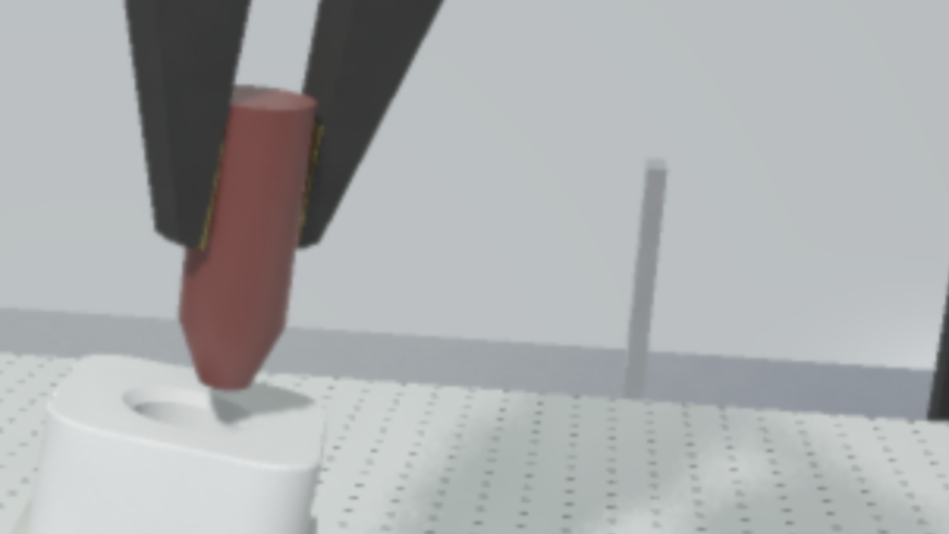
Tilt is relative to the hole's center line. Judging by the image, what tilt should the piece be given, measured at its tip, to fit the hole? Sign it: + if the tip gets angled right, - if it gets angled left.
-4°
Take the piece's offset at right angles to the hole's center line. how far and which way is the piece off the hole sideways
4.9 mm right
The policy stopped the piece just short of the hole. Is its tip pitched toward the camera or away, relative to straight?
Its tip is pitched away from the camera.
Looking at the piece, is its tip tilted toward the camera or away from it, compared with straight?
away
